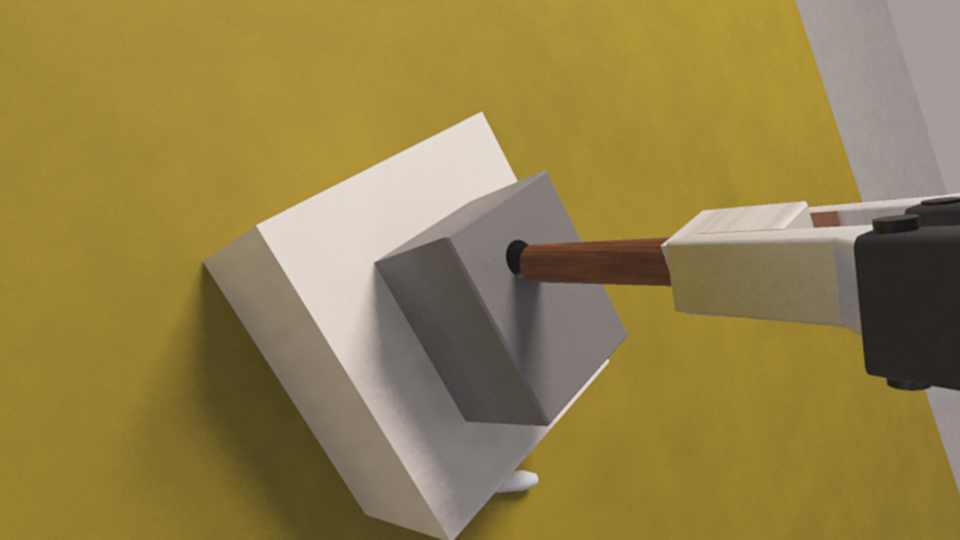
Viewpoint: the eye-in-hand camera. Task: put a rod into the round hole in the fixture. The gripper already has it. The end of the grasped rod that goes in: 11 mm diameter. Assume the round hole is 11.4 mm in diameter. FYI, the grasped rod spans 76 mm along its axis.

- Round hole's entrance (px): (520, 258)
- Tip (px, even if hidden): (532, 263)
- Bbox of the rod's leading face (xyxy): [520, 247, 543, 278]
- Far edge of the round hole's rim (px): (534, 255)
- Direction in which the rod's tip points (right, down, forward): [-0.58, 0.00, 0.82]
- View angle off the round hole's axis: 43.8°
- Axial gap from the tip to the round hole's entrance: 2.1 mm
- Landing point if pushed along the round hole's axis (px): (527, 264)

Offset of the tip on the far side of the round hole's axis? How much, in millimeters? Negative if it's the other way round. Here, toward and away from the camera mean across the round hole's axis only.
+2.0

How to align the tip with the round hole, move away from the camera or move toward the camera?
Toward

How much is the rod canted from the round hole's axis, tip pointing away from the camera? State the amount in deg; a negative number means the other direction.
+5.4

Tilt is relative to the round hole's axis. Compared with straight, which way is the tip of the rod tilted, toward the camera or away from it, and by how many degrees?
Away from the camera, 5.4°
